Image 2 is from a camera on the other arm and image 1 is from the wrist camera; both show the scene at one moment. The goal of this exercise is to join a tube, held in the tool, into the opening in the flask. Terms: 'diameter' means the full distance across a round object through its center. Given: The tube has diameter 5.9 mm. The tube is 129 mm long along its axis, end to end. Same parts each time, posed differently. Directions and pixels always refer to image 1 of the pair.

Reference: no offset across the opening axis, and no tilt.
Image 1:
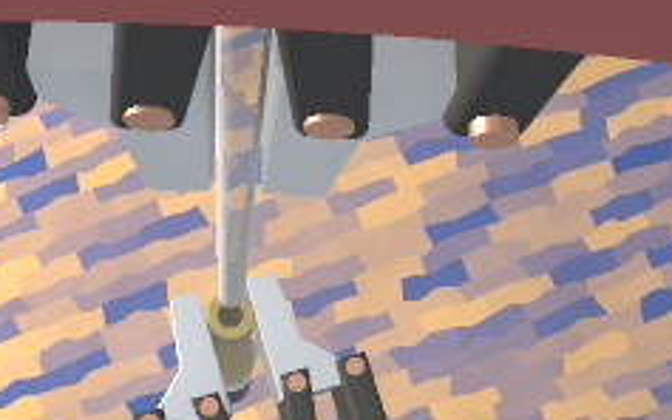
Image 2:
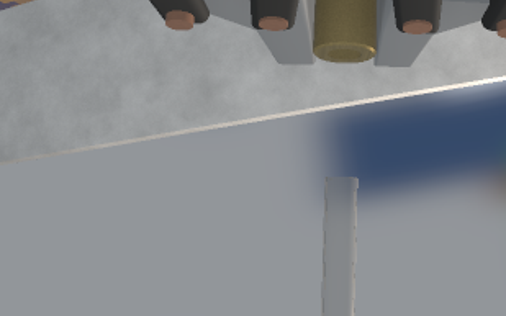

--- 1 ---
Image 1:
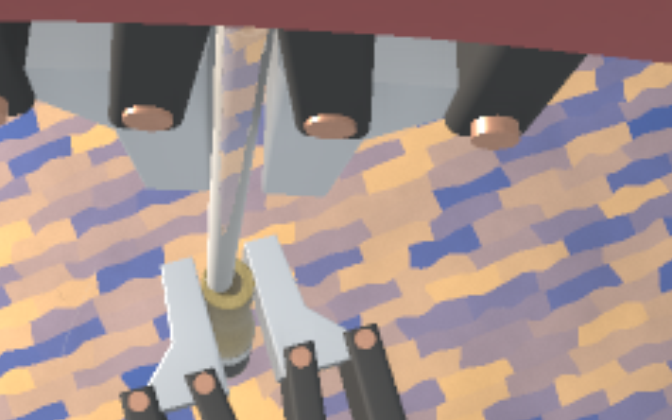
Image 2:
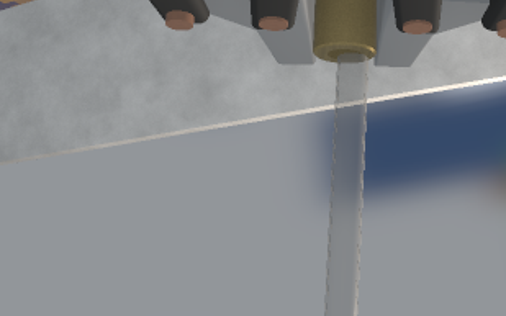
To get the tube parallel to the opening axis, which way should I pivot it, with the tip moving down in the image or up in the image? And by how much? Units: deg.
0.0°
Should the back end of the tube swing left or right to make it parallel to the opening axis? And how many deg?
1.4° left
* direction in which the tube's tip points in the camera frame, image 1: [-0.06, 0.19, 0.98]

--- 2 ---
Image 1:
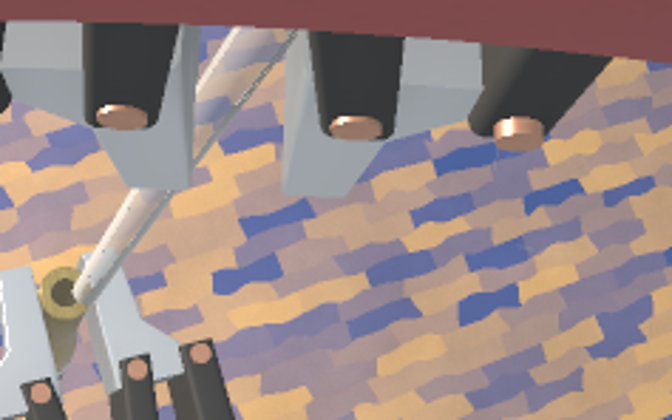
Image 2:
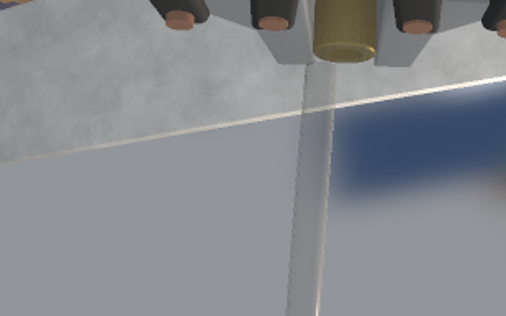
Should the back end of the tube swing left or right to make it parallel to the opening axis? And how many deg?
2.7° left
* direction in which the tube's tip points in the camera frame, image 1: [-0.31, 0.22, 0.92]
